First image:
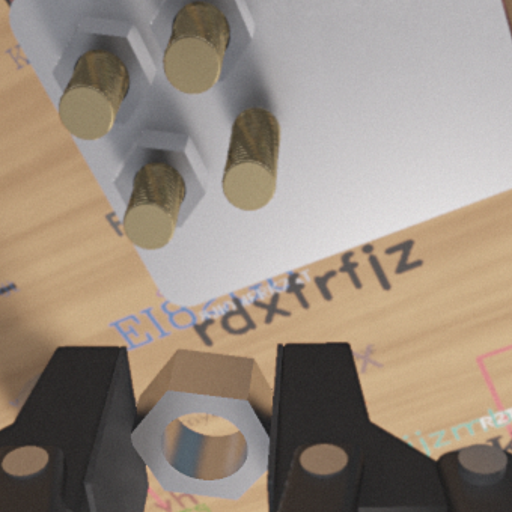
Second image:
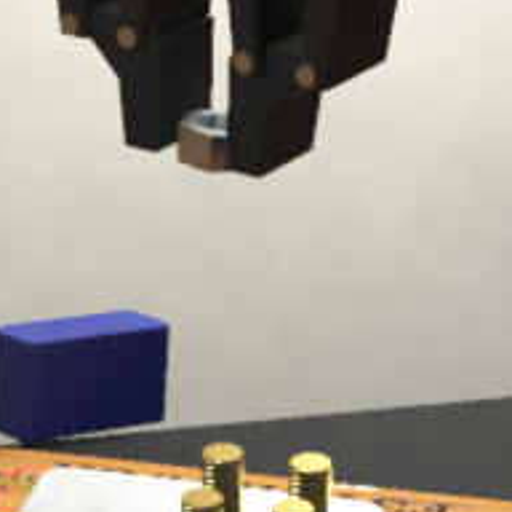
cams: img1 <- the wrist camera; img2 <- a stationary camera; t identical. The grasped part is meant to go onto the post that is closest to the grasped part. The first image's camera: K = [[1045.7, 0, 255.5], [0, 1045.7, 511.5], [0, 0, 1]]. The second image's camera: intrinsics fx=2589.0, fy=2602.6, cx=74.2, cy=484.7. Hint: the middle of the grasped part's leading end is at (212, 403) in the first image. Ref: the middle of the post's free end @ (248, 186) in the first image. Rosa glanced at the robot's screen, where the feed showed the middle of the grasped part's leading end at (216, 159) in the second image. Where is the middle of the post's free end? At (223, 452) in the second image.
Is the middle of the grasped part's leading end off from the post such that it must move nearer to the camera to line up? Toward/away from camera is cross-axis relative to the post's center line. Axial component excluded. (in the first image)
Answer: No
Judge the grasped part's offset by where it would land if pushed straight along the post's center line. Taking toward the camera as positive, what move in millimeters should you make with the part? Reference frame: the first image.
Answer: -5.1 mm
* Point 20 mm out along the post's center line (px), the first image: (241, 240)
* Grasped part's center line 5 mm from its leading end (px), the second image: (218, 137)
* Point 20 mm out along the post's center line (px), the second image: (225, 373)
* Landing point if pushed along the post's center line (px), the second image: (209, 459)
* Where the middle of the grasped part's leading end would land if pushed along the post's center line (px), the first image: (248, 159)
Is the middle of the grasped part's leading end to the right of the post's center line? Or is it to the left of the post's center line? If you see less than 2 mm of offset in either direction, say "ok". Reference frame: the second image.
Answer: Left
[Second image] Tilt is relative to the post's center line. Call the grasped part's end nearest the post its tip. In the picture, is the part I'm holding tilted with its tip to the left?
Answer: Yes
